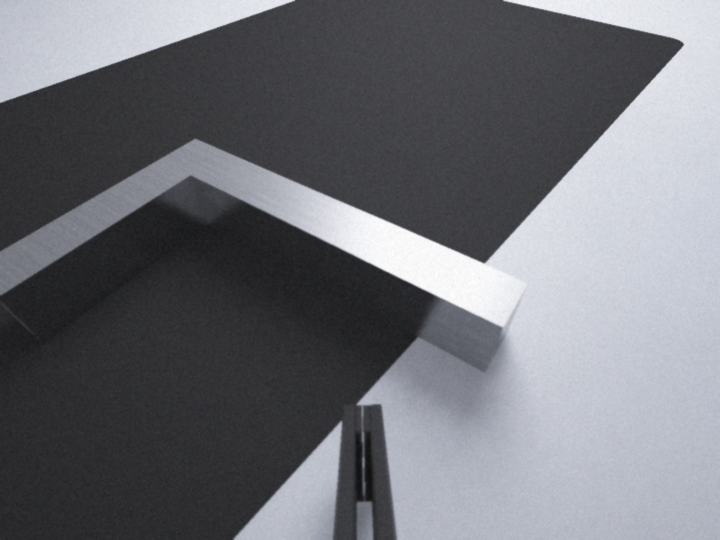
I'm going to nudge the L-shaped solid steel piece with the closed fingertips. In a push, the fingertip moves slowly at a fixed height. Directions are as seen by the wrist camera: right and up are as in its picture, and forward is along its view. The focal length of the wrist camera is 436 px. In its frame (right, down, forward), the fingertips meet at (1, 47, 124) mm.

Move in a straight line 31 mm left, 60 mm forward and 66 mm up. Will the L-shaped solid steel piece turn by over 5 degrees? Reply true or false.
true
